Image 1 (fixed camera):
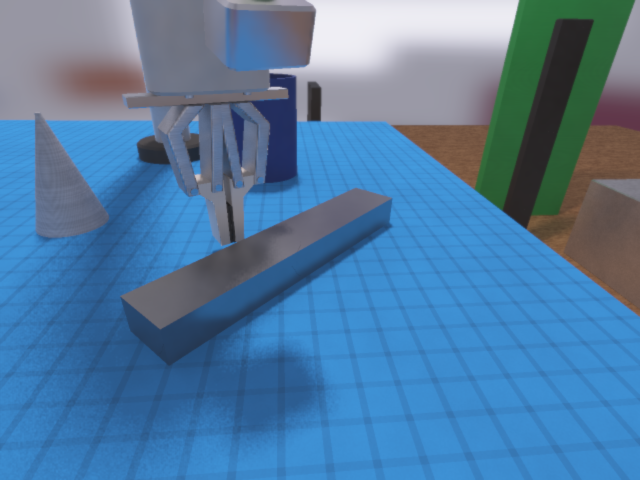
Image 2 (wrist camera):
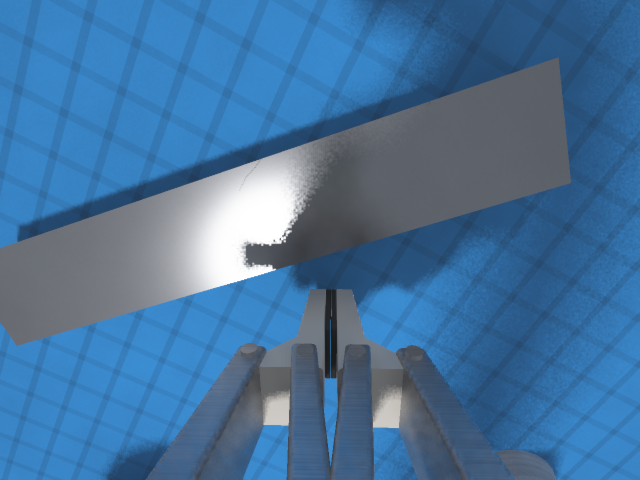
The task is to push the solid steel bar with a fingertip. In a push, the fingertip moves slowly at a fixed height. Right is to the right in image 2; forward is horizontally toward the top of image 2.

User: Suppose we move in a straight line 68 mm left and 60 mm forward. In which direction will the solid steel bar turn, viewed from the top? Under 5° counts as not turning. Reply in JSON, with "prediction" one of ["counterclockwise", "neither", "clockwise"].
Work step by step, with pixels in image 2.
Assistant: The push goes from [331, 310] to [141, 158].
In image 2, it goes mostly left.
The center of mass is at [251, 217].
The push's line passes below the center of mass.
Pushing left, below the center of mass, turns it clockwise.
Answer: {"prediction": "clockwise"}
